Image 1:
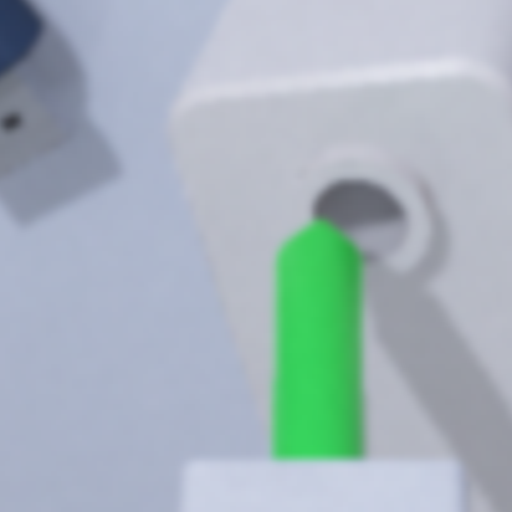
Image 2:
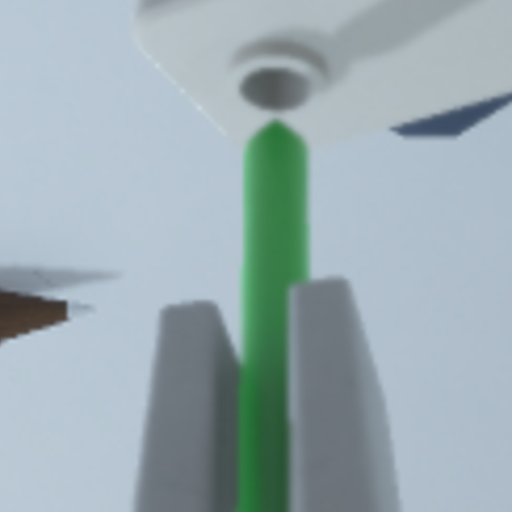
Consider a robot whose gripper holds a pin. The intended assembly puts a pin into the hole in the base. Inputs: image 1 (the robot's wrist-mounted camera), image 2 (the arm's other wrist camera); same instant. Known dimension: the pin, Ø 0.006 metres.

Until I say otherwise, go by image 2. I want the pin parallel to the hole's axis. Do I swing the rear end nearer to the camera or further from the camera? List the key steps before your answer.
If it were straight, the pin would be seen about 55° from end-on
It's seen about 40° from end-on
Its rear end leans 55 - 40 = 15° nearer to the camera, so its tip points further from the camera
=> further
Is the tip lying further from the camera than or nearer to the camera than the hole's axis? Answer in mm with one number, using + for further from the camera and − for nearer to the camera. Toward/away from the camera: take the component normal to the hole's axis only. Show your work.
Image 2: tip at (276, 126), hole at (276, 89)
Image 1: tip at (318, 229), hole at (360, 220)
Let g be the gap along the axis, d the offset away from image 2's camera, and s the offset to the right in image 2
s ≈ 0.1 mm
In image 2 it looks 3.4 mm out along the axis: 0.81 g + 0.59 d = 3.4
In image 1 it looks -2.4 mm across the axis (right is positive): -1.0 d + 0.03 s = -2.4
Solving: g = 2.4 mm, d = 2.4 mm
=> 2.4
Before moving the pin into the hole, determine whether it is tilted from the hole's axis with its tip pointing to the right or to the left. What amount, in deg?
2° left
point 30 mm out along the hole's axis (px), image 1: (250, 490)
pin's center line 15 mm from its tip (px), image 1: (318, 378)
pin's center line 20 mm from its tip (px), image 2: (276, 274)
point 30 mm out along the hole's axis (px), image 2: (264, 371)
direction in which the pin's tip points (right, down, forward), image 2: [0.00, -0.75, 0.66]
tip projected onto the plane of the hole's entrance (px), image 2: (277, 104)
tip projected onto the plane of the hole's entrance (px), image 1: (327, 209)
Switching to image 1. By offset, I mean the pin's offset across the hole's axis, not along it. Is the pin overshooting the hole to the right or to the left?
left
